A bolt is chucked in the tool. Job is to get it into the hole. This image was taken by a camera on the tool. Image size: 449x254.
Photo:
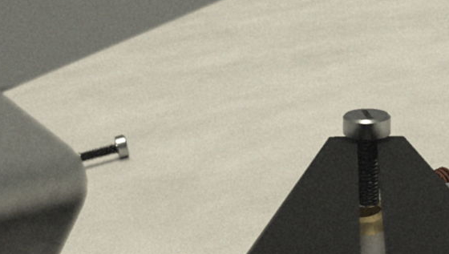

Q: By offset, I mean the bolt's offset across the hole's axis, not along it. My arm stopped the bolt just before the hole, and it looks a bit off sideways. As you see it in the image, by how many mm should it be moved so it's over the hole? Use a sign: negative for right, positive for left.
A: +1 mm
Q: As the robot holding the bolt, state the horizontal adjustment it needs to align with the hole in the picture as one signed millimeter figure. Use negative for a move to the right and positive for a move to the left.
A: +1 mm
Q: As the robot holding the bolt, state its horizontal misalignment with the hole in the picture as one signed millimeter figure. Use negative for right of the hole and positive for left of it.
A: -1 mm
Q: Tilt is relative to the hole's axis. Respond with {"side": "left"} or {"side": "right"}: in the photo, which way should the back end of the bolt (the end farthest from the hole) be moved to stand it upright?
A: {"side": "left"}
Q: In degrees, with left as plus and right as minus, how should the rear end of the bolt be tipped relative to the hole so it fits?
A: +9°
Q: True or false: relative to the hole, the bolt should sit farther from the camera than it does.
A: False
